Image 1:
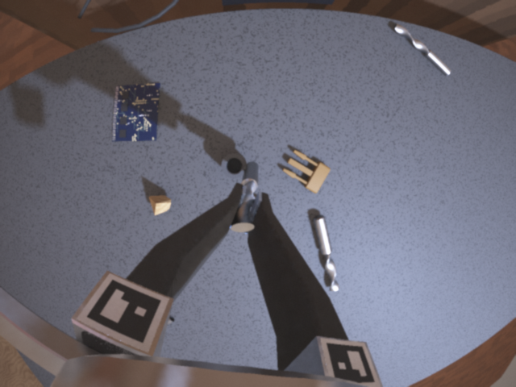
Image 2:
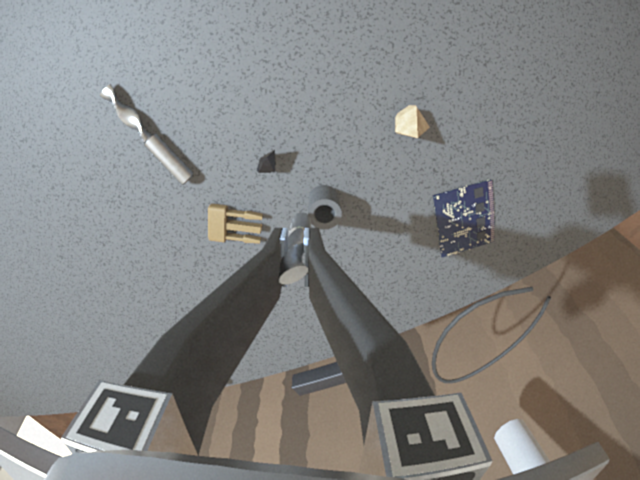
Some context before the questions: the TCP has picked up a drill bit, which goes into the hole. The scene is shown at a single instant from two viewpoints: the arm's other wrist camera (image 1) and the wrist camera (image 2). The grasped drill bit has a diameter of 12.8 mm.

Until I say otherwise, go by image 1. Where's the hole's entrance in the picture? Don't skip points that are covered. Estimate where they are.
(234, 165)
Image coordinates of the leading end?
(252, 167)
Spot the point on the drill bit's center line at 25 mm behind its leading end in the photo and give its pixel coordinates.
(250, 177)
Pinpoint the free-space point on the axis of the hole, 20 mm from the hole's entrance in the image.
(233, 167)
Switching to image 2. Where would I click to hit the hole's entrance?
(324, 214)
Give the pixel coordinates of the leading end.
(301, 221)
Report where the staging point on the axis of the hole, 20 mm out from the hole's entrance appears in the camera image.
(325, 228)
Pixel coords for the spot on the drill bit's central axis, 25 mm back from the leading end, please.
(300, 229)
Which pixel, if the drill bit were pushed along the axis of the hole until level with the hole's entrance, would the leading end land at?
(301, 220)
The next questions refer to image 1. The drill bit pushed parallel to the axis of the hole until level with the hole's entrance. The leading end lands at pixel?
(252, 167)
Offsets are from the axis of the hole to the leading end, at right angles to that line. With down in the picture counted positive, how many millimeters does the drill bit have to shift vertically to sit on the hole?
-1.9 mm
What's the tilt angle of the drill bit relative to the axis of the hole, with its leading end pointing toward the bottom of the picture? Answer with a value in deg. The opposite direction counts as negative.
-14
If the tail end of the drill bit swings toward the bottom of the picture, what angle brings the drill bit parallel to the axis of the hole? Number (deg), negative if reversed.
-14
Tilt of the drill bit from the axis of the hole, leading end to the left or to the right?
Right
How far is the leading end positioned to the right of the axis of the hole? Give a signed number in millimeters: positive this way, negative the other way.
16.2
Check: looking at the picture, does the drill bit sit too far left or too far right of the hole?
Too far right
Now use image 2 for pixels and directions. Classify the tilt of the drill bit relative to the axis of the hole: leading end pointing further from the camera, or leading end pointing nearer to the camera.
Further
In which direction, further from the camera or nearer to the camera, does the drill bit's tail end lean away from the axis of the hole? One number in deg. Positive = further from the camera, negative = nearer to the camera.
-15
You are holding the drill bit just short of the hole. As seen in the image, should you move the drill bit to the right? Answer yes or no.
Yes
